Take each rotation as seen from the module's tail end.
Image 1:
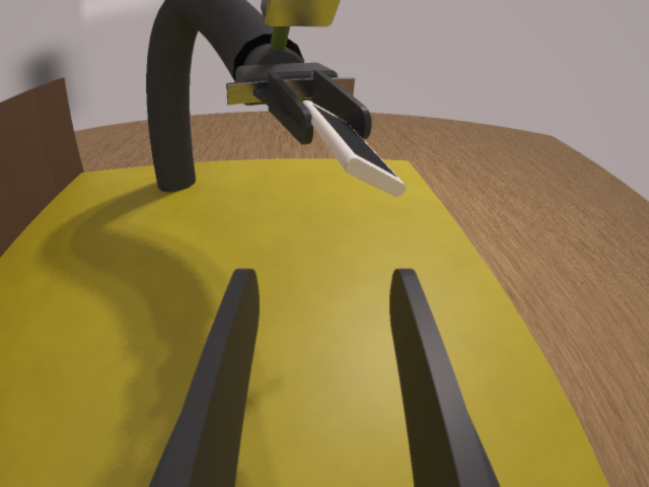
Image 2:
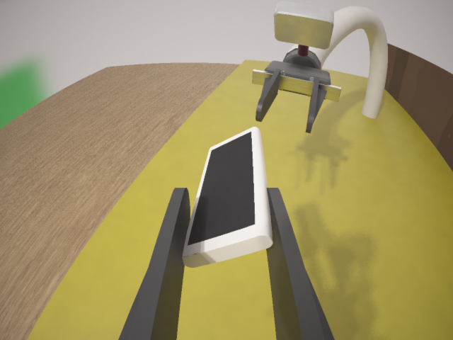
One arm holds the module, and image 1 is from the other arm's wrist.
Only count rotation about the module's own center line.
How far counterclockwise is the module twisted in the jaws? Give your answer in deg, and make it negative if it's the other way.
+30
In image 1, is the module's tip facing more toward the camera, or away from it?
toward
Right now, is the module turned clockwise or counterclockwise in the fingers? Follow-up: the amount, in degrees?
counterclockwise, 30°
